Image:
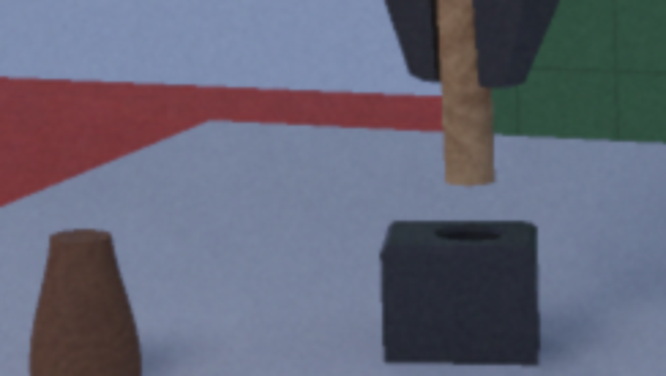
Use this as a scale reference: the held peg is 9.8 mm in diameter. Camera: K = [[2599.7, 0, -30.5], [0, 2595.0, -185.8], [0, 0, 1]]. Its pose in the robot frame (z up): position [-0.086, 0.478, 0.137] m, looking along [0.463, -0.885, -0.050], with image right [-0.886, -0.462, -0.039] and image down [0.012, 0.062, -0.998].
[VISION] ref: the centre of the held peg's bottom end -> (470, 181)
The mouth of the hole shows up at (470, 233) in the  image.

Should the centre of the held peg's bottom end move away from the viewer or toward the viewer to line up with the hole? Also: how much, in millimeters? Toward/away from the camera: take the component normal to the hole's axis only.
Hard to tell from this view: somewhere between 7 mm toward and 4 mm away. I'd look again from closer, or from another side.
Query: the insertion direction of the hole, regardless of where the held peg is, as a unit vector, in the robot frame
[0.00, 0.00, -1.00]
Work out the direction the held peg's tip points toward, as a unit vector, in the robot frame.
[-0.01, 0.00, -1.00]
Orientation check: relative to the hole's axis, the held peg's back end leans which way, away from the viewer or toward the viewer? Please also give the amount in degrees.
0 degrees
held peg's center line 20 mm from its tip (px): (466, 81)
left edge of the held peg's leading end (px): (445, 181)
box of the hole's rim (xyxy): [439, 226, 502, 239]
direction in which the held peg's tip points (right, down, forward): [0.05, 1.00, 0.04]
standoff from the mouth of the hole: 11 mm
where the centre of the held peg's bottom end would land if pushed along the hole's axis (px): (471, 233)
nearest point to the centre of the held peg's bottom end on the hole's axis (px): (469, 180)
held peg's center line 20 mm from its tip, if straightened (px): (467, 81)
